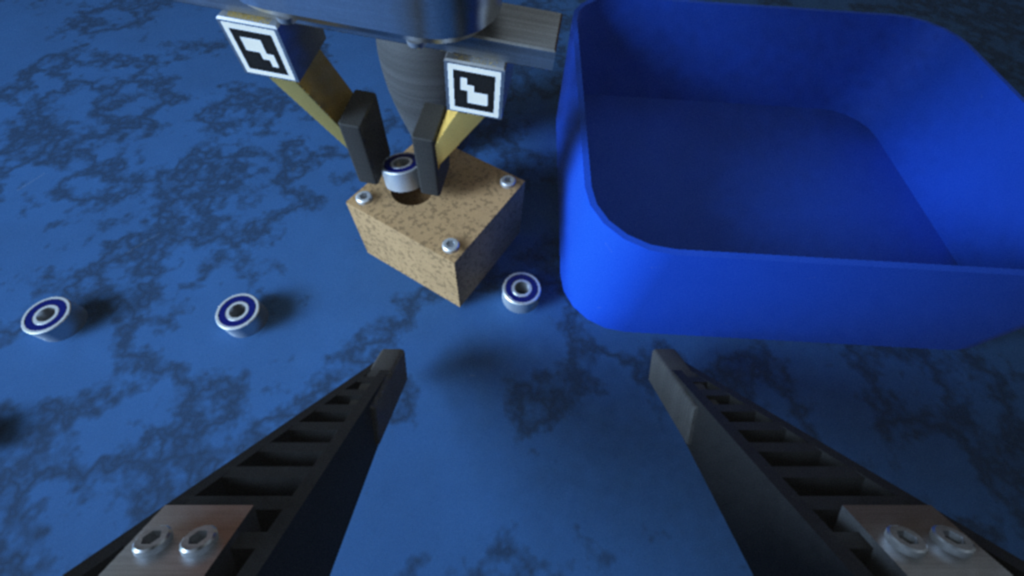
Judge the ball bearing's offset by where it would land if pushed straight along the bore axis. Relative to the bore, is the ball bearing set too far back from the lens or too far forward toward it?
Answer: Too far back from the lens, 2.5 mm.
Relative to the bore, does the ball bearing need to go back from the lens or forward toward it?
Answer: Forward toward the lens, 2.5 mm.
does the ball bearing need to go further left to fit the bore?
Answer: no
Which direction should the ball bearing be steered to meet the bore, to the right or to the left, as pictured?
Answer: It should be steered to the right.
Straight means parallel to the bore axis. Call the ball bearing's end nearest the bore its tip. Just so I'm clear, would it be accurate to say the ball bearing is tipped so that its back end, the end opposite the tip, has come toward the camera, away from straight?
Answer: No
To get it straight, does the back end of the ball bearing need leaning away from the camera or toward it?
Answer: Toward the camera
